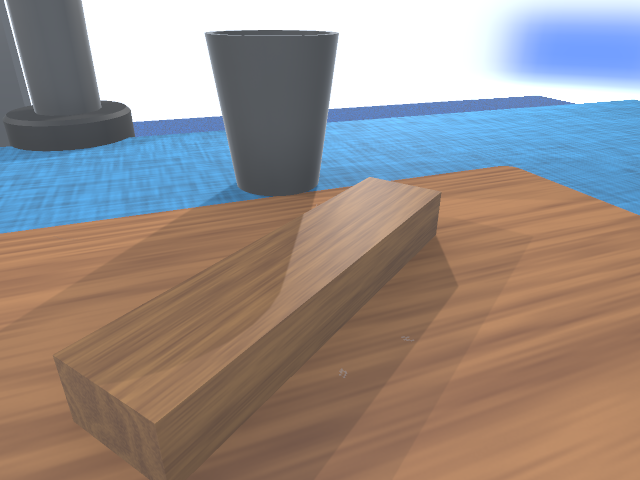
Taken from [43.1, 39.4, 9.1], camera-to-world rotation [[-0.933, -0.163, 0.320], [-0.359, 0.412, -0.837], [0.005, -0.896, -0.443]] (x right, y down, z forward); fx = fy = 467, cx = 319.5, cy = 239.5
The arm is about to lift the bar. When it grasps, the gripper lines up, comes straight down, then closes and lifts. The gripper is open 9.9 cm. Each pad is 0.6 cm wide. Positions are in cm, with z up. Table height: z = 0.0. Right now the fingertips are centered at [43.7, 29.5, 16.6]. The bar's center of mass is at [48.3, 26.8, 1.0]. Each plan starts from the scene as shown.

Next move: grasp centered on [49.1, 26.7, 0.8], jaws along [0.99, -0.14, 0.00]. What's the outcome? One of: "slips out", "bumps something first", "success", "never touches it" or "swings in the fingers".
success

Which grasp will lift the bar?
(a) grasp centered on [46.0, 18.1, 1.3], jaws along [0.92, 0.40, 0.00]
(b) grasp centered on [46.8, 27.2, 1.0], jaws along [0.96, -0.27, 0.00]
(b)

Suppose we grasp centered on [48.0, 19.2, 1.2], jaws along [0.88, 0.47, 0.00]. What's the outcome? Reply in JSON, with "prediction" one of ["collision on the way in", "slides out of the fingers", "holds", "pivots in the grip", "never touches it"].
{"prediction": "slides out of the fingers"}

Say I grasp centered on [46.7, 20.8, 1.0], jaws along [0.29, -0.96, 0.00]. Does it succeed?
No.

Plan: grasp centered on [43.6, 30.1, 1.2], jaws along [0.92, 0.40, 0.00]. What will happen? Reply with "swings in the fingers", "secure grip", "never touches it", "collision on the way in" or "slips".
collision on the way in

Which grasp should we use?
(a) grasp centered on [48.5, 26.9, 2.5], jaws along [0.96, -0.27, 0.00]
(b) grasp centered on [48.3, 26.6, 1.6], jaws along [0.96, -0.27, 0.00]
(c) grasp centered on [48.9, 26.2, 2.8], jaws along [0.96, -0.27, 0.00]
(b)

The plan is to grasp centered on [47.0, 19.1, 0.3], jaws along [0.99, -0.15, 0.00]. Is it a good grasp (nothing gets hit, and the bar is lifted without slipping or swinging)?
No

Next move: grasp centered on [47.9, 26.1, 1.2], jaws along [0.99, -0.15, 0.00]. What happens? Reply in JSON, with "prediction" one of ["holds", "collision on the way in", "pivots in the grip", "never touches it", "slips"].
{"prediction": "holds"}

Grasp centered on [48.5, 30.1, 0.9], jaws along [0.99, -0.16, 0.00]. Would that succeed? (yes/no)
yes

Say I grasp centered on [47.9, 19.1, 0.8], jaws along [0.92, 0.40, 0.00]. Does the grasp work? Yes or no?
No

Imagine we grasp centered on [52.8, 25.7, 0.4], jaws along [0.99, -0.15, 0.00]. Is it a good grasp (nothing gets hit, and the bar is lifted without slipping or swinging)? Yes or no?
No
